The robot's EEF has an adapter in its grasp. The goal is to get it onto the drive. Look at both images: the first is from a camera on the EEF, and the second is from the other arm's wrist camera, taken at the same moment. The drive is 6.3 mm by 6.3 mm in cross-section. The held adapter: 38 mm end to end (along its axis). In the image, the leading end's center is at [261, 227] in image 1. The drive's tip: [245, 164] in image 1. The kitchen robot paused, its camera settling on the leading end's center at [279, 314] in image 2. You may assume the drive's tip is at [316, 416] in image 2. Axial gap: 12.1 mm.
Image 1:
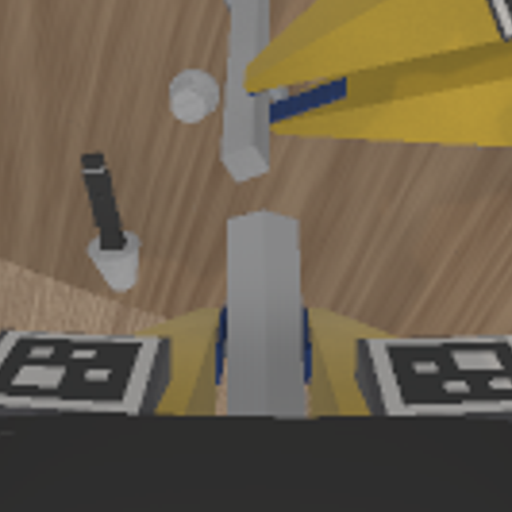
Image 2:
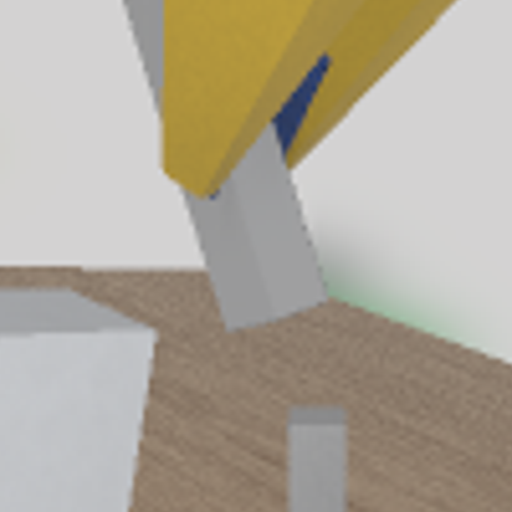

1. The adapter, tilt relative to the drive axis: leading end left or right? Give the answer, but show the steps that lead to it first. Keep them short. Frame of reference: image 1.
Leading end at [261, 227]
20 mm back along its center line: [263, 345]
If it were straight, that would be at [260, 324]
The difference has a component of 4.7 px right
At about 6.84 px/mm, that's 4.7 / 6.84 = 0.7 mm
Its back end leans asin(0.7 / 20) = 2° that way, so its leading end points left
So: left
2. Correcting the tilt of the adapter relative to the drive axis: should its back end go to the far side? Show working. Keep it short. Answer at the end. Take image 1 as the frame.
If it were straight, the adapter would be seen about 44° from end-on
It's seen about 63° from end-on
Its back end leans 63 - 44 = 19° to the far side, so its leading end points to the near side
So: no
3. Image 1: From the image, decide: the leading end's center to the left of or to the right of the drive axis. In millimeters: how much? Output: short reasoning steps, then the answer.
Leading end at [261, 227], drive at [245, 164]
Gap along the axis ≈ 12.1 mm
Pushed straight on, it lands at [262, 178]
Its miss has a component of 17.2 px right
Scale that way ≈ 5.9 px/mm
Offset = 17.2 / 5.9 = 2.9 mm
So: 2.9 mm right
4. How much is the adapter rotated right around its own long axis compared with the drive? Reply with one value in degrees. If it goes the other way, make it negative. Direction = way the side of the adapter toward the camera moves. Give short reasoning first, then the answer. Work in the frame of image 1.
Across its leading end, its midline runs from [228, 236] to [295, 219]
Matched to the drive, that would run from [228, 235] to [295, 219]
So it's rolled about 1° left
So: -1
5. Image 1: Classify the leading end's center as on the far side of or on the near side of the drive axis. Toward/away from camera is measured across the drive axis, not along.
far side
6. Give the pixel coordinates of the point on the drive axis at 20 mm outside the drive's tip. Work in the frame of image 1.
[242, 249]
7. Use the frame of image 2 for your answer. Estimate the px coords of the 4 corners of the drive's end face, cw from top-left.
[289, 407], [344, 407], [345, 425], [287, 426]
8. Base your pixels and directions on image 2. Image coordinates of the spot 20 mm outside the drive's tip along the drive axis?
[316, 240]
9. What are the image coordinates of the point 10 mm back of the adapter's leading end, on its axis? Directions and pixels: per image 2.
[251, 226]
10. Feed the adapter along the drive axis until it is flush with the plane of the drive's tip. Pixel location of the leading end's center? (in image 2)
[280, 419]
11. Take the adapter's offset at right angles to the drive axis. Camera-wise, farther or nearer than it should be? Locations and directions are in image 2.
Nearer
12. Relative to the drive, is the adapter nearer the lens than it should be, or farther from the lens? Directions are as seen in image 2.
Nearer
